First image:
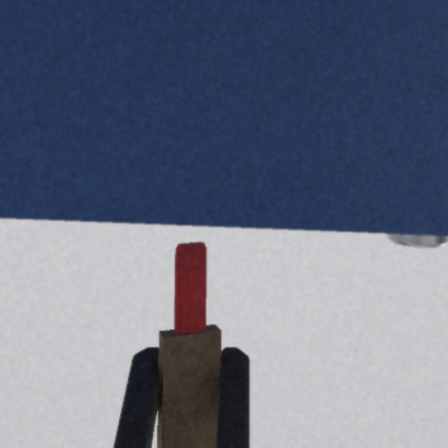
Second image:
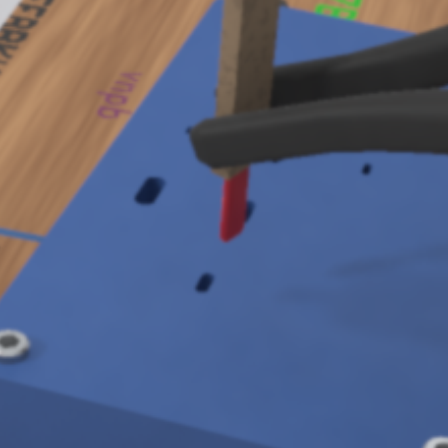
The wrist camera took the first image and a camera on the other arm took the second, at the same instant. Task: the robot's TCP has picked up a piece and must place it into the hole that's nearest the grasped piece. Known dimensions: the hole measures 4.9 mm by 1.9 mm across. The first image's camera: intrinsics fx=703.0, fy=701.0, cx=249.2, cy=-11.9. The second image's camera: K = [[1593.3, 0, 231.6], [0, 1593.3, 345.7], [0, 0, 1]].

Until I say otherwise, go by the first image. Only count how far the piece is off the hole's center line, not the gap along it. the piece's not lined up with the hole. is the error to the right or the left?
to the right

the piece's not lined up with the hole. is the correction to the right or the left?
to the left

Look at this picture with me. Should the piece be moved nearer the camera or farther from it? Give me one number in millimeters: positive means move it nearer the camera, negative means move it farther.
-3.6 mm

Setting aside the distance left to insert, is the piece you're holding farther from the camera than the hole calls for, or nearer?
Nearer

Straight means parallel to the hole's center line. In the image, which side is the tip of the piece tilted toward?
Left
